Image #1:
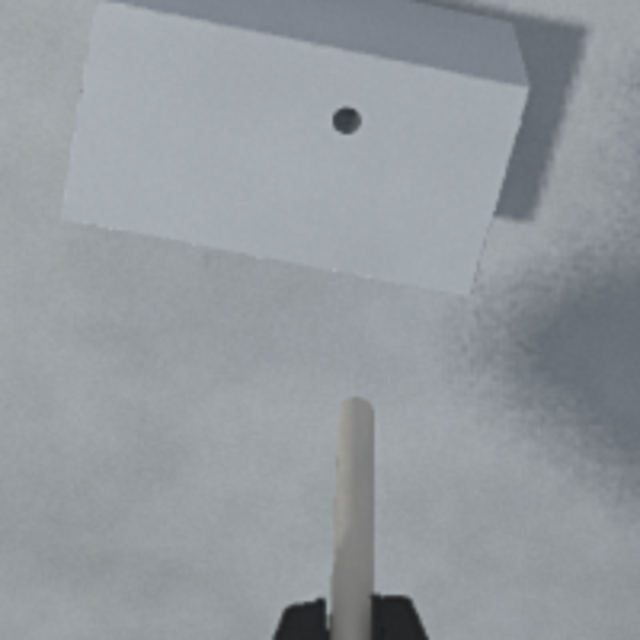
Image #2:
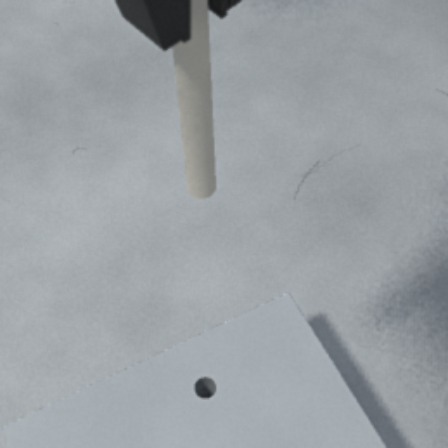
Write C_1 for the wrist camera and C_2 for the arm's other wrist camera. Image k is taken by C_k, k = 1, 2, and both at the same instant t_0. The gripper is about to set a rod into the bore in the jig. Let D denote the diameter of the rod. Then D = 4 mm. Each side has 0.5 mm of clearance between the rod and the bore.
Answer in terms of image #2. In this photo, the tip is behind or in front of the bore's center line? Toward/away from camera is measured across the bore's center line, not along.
behind
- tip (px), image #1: [356, 409]
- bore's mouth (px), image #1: [346, 120]
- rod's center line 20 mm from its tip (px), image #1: [353, 537]
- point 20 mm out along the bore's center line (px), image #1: [344, 176]
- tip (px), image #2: [201, 188]
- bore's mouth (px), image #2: [205, 387]
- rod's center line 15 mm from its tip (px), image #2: [196, 115]
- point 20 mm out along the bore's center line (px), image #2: [201, 354]
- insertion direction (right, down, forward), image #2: [0.06, 0.55, 0.83]
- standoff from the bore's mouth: 76 mm
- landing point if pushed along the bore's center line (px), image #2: [214, 381]
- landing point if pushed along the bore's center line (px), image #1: [362, 122]
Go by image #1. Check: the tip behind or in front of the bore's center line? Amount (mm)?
0 mm
